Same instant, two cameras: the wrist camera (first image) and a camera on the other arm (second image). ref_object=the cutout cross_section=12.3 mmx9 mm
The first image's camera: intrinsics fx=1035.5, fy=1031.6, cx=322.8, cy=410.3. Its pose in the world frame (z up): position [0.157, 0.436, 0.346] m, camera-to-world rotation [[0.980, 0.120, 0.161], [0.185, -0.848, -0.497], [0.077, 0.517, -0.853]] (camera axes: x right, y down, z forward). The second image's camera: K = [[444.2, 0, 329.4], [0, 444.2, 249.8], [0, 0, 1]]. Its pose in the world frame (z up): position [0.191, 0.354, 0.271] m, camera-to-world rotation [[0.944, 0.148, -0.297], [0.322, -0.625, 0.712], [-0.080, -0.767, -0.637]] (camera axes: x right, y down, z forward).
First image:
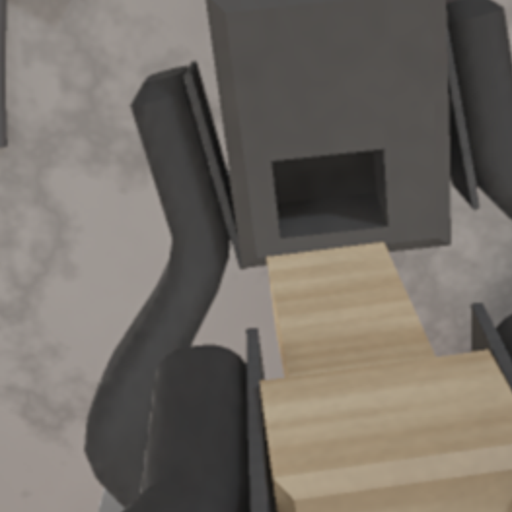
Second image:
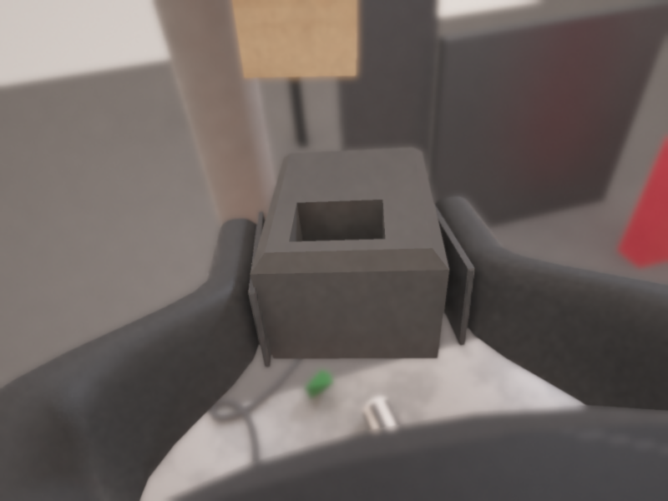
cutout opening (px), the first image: (331, 194)
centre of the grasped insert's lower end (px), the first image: (328, 287)
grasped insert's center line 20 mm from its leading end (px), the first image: (360, 392)
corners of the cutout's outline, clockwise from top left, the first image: (271, 161), (384, 148), (388, 226), (280, 238)
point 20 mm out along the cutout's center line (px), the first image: (348, 266)
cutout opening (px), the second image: (338, 219)
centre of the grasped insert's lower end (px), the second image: (303, 64)
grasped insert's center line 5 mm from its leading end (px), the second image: (299, 10)
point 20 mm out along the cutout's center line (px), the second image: (325, 67)
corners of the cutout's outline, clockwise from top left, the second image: (296, 202), (382, 199), (385, 239), (288, 241)
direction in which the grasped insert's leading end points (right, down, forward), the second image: [0.04, 0.77, 0.64]
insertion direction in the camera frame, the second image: [0.08, 0.77, 0.64]
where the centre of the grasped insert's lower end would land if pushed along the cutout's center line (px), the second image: (322, 226)
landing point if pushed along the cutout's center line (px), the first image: (313, 209)

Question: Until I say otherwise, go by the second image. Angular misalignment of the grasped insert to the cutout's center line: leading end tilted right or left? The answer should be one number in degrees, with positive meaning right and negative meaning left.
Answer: -2.5

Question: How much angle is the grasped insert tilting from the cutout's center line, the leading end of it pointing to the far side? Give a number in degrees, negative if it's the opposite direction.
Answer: +0.2

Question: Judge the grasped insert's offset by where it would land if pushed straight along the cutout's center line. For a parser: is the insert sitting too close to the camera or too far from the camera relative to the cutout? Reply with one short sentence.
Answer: It is too close to the camera.

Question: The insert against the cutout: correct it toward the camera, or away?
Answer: away

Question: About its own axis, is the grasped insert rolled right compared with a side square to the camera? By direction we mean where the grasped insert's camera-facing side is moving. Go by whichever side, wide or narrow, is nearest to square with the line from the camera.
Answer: no
